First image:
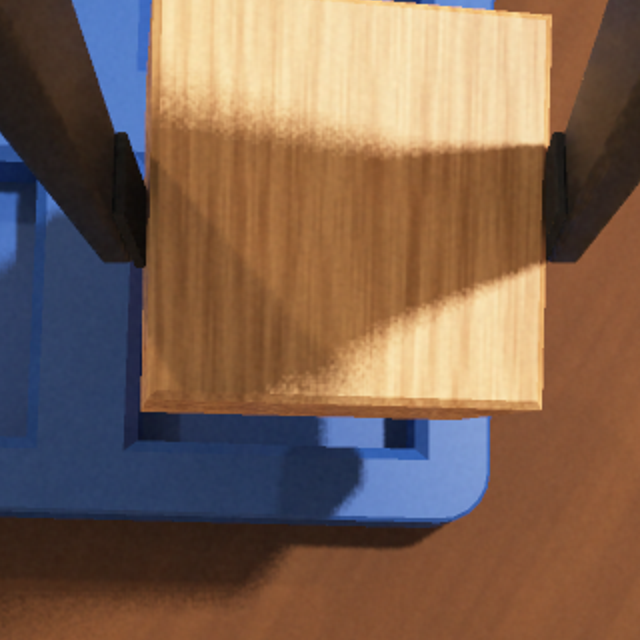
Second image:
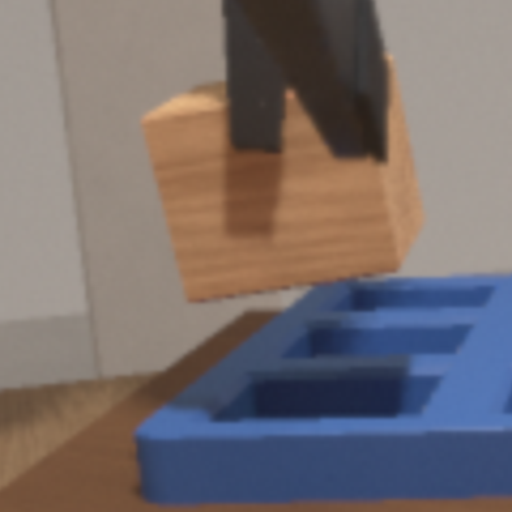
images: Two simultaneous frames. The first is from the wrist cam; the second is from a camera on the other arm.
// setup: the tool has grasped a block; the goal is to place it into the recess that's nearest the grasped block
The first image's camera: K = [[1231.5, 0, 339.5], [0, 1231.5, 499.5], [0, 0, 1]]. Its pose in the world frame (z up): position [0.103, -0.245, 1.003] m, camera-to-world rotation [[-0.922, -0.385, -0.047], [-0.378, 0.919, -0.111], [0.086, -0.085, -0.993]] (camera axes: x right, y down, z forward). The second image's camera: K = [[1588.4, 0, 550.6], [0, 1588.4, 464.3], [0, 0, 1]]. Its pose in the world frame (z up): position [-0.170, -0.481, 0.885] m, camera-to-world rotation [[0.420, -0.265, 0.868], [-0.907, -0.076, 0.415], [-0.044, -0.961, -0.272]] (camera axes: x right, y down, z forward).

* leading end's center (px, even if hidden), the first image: (303, 257)
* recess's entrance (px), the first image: (281, 305)
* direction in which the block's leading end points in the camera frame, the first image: [-0.18, -0.03, 0.98]
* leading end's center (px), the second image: (313, 262)
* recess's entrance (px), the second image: (327, 392)
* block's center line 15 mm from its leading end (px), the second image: (297, 193)
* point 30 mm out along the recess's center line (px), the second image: (315, 254)
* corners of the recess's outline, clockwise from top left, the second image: (198, 420), (251, 372), (442, 367), (413, 414)
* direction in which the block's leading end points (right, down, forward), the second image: [0.16, 0.92, 0.35]
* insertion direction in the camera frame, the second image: [0.04, 0.96, 0.27]
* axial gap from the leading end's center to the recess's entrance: 29 mm
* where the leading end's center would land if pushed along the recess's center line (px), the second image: (324, 394)
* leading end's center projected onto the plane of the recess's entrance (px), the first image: (293, 307)
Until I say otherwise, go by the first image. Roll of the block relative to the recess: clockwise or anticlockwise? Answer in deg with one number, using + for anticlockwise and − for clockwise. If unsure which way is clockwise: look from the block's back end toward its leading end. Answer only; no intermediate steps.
+1
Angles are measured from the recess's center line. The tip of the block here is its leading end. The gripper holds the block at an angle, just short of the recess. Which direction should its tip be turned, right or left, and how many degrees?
Right, 5 degrees
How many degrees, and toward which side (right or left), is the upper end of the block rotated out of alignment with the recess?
5° to the right
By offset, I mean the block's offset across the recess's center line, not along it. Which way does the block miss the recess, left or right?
right
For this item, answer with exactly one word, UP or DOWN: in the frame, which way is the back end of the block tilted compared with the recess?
DOWN
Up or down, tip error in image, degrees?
Up 7°
